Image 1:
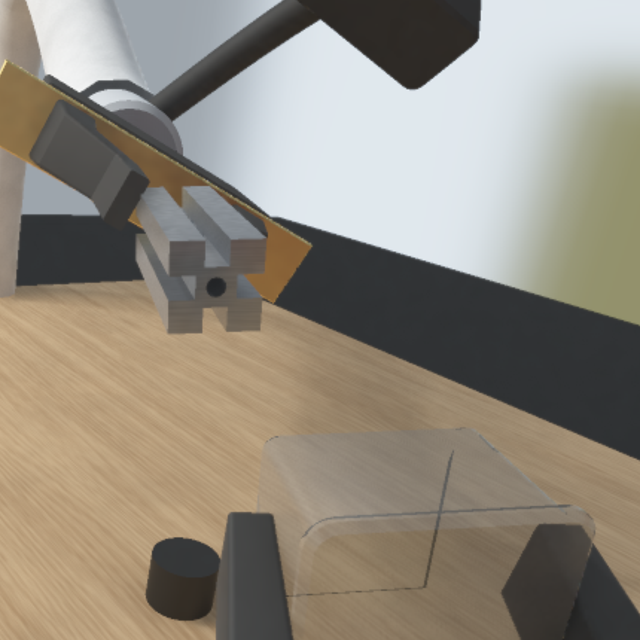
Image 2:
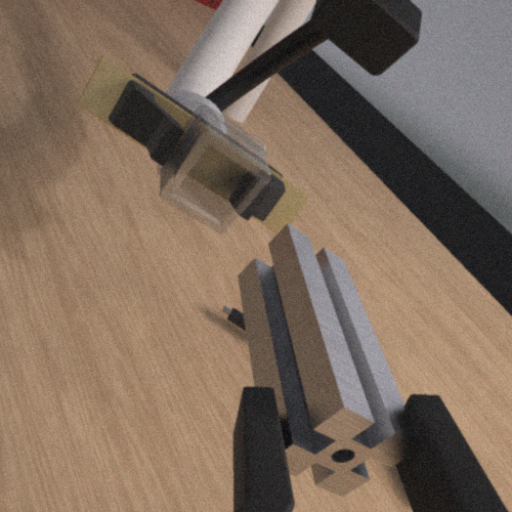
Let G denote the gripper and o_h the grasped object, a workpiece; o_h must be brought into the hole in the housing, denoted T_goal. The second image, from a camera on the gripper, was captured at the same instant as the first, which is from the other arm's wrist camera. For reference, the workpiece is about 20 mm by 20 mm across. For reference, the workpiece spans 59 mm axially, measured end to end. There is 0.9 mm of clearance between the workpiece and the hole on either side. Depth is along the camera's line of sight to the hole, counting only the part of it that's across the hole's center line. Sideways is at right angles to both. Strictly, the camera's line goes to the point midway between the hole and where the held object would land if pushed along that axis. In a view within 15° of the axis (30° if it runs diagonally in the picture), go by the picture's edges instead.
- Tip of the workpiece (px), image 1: [216, 287]
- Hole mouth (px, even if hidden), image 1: [358, 525]
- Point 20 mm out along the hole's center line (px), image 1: [314, 456]
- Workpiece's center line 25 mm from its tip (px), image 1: [194, 256]
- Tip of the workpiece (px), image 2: [290, 268]
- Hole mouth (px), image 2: [214, 186]
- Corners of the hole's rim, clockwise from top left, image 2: [208, 147], [256, 179], [220, 222], [173, 194]
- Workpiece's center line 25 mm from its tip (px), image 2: [307, 330]
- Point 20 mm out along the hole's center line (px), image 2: [217, 214]
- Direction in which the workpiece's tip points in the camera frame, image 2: [0.01, -0.64, 0.77]
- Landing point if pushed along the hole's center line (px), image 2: [260, 164]
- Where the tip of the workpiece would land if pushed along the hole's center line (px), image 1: [312, 427]
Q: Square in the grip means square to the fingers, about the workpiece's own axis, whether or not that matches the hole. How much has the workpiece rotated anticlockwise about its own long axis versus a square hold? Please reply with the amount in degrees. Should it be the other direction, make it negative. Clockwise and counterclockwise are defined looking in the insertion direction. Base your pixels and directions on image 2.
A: -31
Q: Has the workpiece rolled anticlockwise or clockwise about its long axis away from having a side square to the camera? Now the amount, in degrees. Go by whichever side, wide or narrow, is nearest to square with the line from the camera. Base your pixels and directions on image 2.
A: 35° anticlockwise
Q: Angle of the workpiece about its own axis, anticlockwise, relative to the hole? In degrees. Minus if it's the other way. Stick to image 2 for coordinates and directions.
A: 0
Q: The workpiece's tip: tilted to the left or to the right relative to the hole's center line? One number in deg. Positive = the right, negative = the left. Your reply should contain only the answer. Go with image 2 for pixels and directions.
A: 0
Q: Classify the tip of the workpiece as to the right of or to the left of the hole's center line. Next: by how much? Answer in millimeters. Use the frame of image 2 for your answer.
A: 17.8 mm right
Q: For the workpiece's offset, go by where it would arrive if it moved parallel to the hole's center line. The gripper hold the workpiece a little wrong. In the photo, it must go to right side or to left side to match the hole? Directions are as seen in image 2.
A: Left side
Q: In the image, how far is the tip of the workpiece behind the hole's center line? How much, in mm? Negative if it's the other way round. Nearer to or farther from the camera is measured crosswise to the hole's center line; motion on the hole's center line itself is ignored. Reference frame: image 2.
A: -4.4
